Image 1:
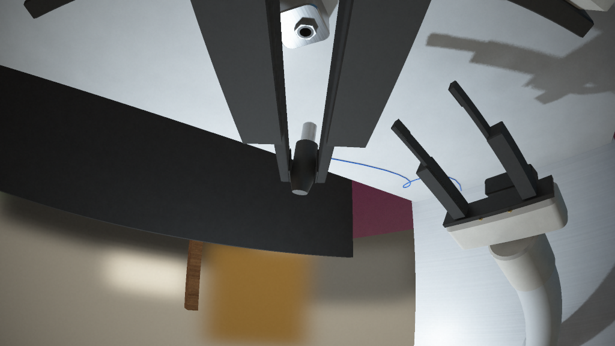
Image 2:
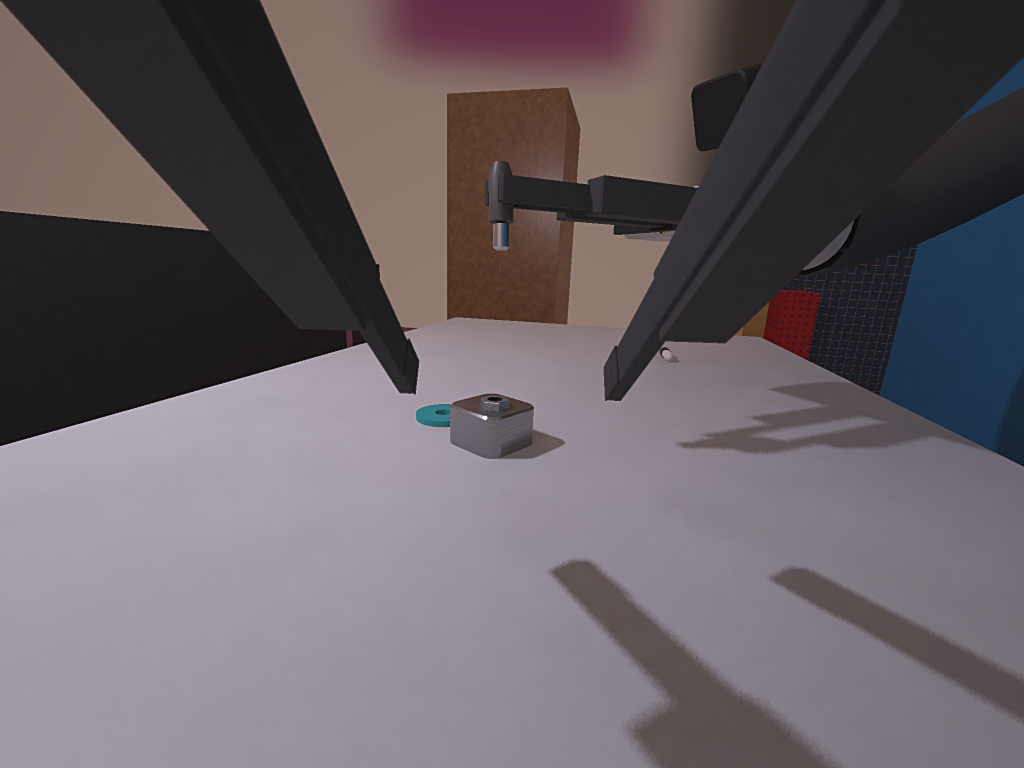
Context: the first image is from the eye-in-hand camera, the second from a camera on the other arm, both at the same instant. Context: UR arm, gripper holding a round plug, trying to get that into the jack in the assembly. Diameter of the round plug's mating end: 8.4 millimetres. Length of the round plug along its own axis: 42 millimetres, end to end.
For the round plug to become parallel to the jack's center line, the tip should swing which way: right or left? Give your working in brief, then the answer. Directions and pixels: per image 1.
Tip at (310, 124)
30 mm back along its center line: (303, 171)
If it were straight, that would be at (309, 171)
The difference has a component of 6.0 px left
At about 1.85 px/mm, that's 6.0 / 1.85 = 3.2 mm
Its rear end leans asin(3.2 / 30) = 6° that way, so its tip points right
Final answer: left
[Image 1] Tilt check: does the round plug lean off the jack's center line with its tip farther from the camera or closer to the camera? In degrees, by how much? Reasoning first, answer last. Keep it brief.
Tip at (310, 124)
30 mm back along its center line: (303, 171)
If it were straight, that would be at (309, 171)
The difference has a component of 0.2 px closer to the camera
At about 0.68 px/mm, that's 0.2 / 0.68 = 0.3 mm
Its rear end leans asin(0.3 / 30) = 1° that way, so its tip points farther from the camera
Final answer: farther, 1°
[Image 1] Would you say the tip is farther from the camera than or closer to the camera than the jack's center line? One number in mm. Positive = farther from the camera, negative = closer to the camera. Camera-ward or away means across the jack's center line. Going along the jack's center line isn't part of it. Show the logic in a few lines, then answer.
Image 1: tip at (310, 124), jack at (305, 32)
Image 2: tip at (501, 249), jack at (495, 399)
Let g be the gap along the axis, d the offset away from image 1's camera, and s the offset to the right in image 1
s ≈ 5.1 mm
In image 1 it looks 53.1 mm out along the axis: 0.63 g + 0.77 d - 0.01 s = 53.1
In image 2 it looks 78.0 mm out along the axis: 0.96 g - 0.11 d - 0.27 s = 78.0
Solving: g = 82.8 mm, d = 1.3 mm
Final answer: +1.3
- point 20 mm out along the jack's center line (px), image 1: (304, 49)
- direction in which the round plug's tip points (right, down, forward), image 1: [0.14, -0.92, 0.37]
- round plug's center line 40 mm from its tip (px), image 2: (501, 168)
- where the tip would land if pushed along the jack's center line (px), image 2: (496, 401)
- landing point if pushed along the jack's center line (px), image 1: (312, 33)
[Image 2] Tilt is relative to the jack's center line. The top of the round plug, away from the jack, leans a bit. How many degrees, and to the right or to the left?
2° to the left
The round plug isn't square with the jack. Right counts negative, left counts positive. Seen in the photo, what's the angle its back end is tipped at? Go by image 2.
2°
